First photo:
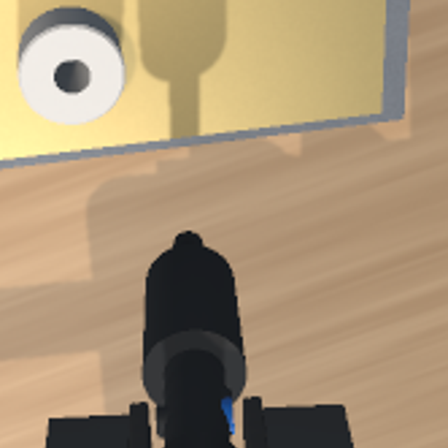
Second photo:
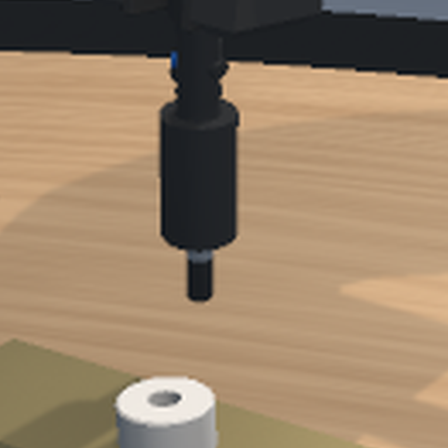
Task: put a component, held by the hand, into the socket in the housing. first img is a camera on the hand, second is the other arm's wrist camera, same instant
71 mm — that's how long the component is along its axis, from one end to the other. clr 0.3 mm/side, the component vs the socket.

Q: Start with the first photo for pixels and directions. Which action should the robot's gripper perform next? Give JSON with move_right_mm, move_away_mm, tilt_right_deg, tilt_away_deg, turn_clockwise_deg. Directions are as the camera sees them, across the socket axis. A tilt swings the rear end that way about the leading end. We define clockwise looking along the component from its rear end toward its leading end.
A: {"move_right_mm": -11.1, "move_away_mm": -28.5, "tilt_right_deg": 6, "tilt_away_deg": 6, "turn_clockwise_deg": 0}
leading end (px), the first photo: (188, 243)
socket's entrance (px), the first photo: (72, 76)
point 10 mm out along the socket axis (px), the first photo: (75, 106)
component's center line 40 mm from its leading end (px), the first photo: (196, 410)
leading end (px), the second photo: (199, 295)
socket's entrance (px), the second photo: (164, 398)
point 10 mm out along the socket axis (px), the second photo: (160, 337)
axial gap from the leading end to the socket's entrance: 3.1 mm
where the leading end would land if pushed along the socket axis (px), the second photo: (200, 312)
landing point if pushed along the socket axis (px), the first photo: (185, 233)

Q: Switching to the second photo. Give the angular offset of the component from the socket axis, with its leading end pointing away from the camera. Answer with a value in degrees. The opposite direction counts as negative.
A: 8.7

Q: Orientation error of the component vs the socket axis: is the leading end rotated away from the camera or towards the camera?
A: away
